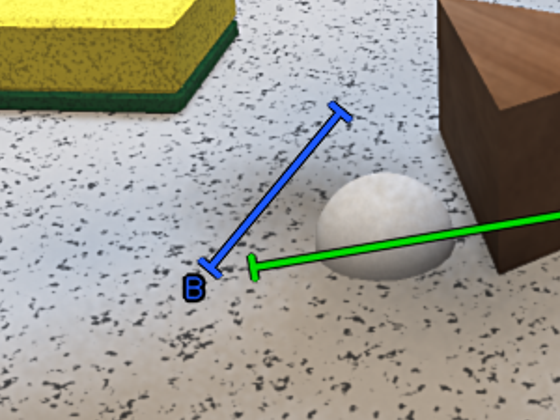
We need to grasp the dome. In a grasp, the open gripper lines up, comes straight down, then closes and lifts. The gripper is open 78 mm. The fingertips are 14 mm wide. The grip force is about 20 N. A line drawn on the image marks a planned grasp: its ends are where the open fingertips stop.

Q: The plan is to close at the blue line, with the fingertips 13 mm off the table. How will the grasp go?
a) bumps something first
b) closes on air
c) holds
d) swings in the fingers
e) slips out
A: b
